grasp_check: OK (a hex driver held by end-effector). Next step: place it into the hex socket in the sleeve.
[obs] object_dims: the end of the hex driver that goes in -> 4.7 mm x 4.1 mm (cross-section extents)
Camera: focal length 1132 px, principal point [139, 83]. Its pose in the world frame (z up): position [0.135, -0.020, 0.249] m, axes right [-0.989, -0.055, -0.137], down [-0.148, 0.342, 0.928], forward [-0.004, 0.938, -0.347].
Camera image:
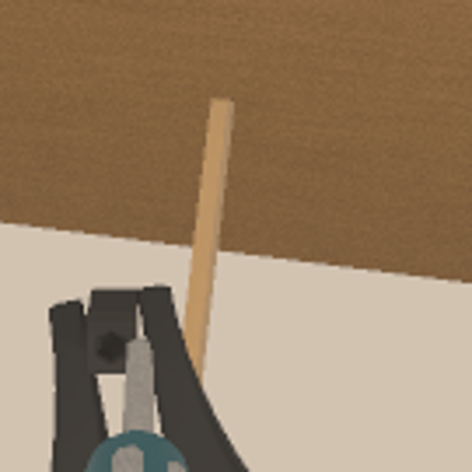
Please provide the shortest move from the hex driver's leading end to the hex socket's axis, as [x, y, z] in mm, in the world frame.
[5.2, 0.9, 1.9]

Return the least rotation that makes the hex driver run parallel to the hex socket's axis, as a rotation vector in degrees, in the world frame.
[0, 0, 0]

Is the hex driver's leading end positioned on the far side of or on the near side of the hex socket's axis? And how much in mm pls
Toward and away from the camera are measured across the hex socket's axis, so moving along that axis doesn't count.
1.7 mm to the near side

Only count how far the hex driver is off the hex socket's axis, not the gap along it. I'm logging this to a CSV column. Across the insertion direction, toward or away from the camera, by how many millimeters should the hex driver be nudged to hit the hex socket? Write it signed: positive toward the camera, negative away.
-1.7

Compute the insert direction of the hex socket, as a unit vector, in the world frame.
[0.00, 0.91, -0.42]

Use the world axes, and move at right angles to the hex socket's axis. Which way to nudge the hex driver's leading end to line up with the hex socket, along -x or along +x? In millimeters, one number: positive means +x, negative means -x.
5.2

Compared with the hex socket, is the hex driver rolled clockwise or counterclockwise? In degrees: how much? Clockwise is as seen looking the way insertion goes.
Unclear from this view: probably between 10° clockwise and 23° counterclockwise. A closer look or another angle would help.

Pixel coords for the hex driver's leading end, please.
[139, 348]

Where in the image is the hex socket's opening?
[110, 347]

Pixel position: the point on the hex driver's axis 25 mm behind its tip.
[138, 397]

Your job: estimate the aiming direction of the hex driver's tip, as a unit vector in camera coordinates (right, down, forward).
[0.01, -0.07, 1.00]

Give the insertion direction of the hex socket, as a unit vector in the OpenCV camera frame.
[0.01, -0.07, 1.00]

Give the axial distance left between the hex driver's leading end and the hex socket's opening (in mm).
5.1

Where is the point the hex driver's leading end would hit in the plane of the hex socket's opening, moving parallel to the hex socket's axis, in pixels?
[140, 340]

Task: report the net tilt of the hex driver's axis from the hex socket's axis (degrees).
0
